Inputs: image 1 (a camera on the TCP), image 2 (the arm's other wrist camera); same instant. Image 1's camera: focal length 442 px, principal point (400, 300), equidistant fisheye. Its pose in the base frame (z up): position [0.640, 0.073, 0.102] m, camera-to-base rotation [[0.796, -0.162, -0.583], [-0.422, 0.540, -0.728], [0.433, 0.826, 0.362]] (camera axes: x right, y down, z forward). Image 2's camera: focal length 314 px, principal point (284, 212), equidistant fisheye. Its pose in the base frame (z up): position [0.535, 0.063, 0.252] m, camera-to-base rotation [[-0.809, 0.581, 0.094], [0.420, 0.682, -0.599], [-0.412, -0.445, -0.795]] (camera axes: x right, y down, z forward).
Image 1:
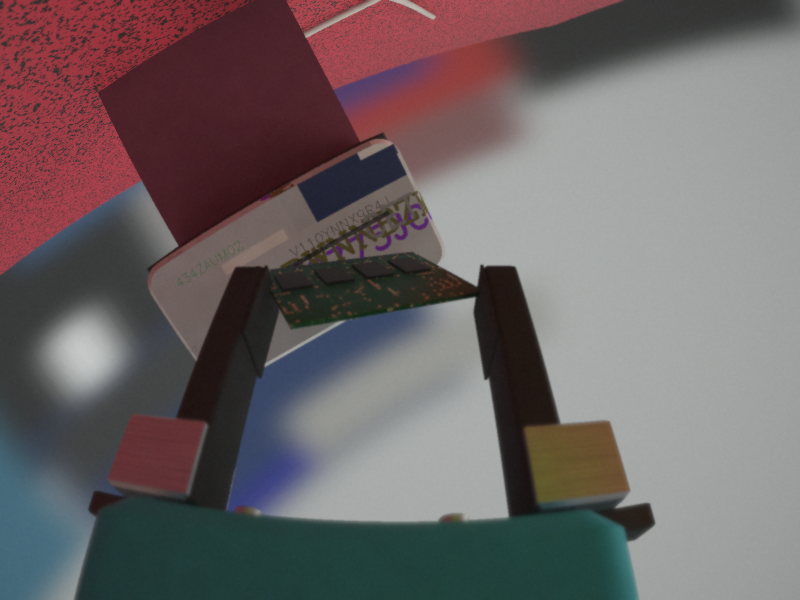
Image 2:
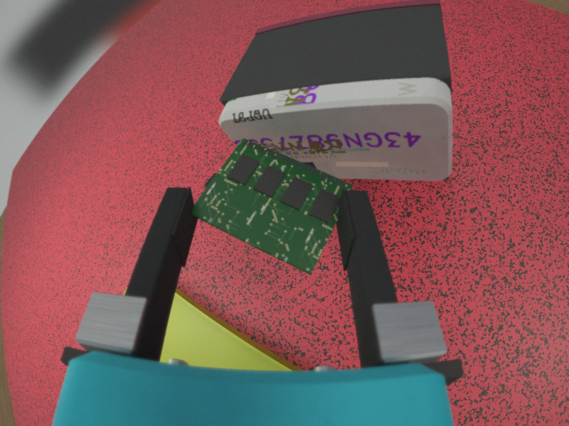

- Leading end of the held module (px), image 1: (340, 262)
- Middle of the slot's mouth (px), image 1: (321, 249)
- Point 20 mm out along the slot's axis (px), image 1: (326, 258)
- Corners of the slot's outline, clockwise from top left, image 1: (255, 284), (386, 211), (388, 215), (257, 289)
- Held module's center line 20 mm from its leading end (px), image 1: (359, 277)
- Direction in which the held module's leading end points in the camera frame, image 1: [-0.44, -0.34, 0.83]
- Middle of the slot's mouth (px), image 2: (312, 150)
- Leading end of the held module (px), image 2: (296, 160)
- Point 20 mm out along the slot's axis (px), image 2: (303, 183)
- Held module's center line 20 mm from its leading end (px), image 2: (277, 191)
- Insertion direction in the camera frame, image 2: [0.26, -0.89, 0.37]
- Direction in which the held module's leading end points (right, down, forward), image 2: [0.45, -0.79, 0.42]
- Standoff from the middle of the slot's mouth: 10.3 mm
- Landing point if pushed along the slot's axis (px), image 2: (301, 144)
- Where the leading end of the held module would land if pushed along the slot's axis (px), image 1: (337, 257)
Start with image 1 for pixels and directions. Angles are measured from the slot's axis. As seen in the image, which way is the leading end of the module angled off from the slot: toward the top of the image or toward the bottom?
top
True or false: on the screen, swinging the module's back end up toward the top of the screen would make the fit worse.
False
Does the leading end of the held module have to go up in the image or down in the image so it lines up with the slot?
Up
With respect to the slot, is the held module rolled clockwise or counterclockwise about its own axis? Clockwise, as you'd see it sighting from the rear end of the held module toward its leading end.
Clockwise
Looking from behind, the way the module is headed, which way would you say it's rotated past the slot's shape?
Clockwise.
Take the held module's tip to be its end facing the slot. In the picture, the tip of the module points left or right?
left
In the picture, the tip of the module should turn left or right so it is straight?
right
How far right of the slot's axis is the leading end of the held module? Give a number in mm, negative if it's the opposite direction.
6.1
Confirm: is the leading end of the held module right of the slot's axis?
Yes
